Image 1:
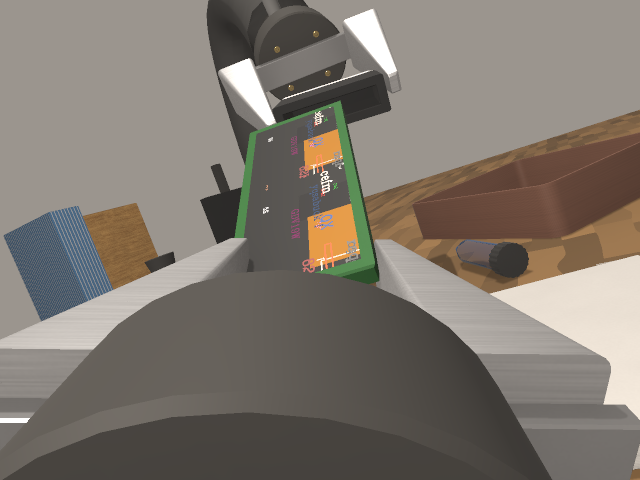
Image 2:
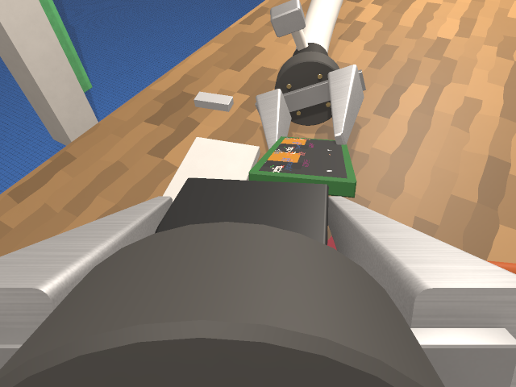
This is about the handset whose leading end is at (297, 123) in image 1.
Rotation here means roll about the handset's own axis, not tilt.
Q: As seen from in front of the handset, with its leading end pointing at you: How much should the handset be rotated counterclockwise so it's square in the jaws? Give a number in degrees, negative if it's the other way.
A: 20
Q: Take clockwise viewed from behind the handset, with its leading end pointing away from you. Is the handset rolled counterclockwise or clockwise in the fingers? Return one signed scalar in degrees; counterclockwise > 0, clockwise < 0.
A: 20
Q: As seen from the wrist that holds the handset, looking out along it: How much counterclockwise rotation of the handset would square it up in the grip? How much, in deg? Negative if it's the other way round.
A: -20
